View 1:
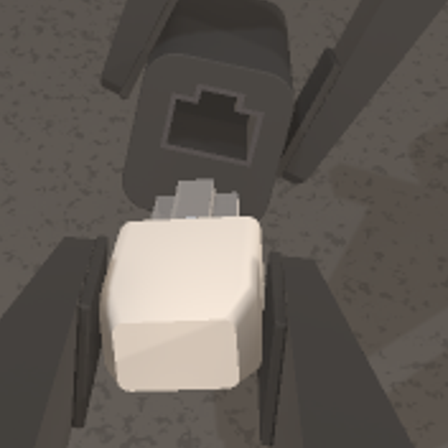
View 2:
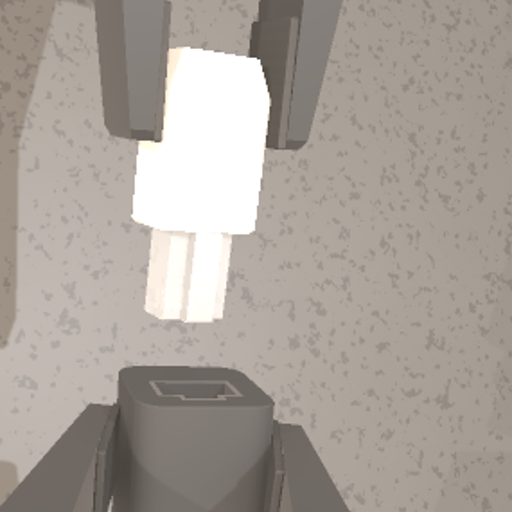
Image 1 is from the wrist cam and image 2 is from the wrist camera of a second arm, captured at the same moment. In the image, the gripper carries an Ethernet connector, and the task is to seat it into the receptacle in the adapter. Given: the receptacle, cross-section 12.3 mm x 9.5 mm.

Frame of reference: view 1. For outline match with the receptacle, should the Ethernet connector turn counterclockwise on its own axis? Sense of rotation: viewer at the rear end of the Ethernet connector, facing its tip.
No

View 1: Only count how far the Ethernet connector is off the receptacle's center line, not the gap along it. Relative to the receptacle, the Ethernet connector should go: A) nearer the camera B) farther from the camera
A

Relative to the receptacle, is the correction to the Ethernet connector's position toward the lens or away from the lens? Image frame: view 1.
Toward the lens

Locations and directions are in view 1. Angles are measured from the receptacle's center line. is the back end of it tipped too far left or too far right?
left

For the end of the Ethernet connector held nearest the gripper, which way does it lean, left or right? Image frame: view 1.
left

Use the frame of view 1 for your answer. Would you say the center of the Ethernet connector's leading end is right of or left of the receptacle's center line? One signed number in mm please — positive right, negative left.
-0.7

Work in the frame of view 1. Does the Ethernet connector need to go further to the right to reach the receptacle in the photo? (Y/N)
Y

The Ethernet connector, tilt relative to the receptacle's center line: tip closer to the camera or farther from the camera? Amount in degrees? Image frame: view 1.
Farther, 2.6°
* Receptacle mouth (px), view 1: [211, 130]
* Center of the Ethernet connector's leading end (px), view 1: [199, 215]
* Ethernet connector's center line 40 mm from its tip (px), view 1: [177, 346]
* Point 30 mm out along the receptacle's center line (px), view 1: [204, 213]
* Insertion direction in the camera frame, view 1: [0.08, -0.40, 0.91]
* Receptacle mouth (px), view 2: [194, 388]
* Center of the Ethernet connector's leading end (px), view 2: [183, 315]
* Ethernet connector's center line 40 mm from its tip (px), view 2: [210, 69]
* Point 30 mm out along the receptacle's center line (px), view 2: [208, 201]
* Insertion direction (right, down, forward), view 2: [-0.06, 0.97, 0.23]
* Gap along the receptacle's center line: 10.3 mm
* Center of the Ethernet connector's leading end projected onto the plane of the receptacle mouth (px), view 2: [179, 374]
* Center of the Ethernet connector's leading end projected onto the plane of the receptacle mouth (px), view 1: [201, 187]

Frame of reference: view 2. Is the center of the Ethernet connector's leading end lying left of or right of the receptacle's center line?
Left

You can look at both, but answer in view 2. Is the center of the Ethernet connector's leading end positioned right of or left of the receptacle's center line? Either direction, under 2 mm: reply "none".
Left
